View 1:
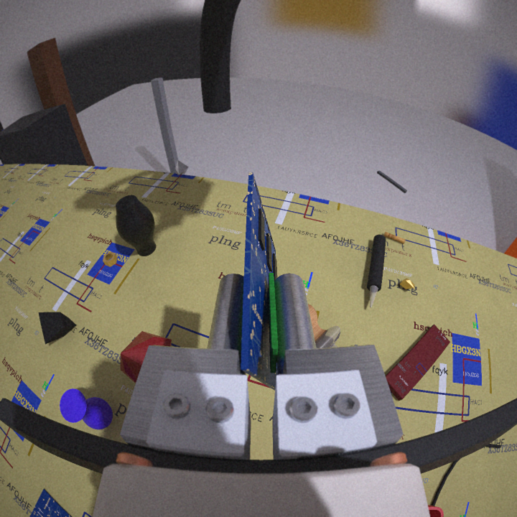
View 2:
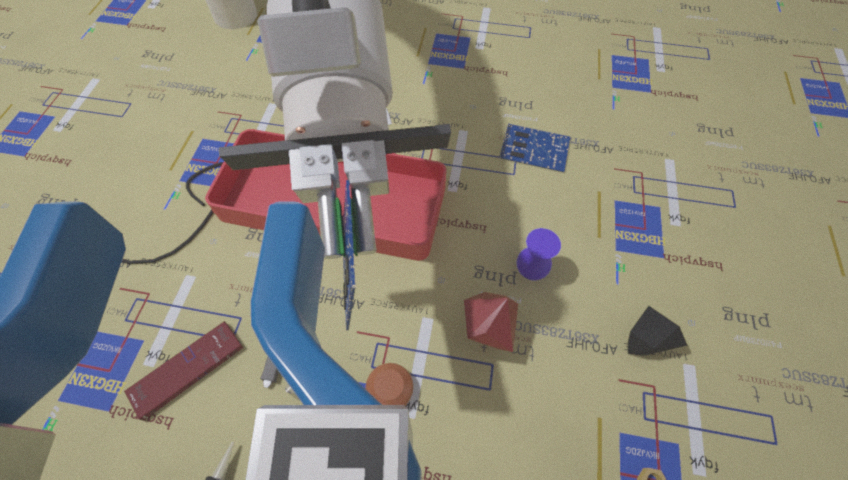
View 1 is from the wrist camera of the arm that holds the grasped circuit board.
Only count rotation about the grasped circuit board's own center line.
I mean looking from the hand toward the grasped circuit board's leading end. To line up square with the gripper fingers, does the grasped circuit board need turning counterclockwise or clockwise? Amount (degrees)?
11.9° clockwise

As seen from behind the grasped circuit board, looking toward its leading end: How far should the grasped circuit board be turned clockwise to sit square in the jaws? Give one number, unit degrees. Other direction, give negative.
11.9

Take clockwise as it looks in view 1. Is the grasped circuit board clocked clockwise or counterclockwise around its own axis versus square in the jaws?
Counterclockwise

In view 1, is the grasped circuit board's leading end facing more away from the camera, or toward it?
Away

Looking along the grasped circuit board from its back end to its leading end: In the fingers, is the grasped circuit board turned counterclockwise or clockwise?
Counterclockwise
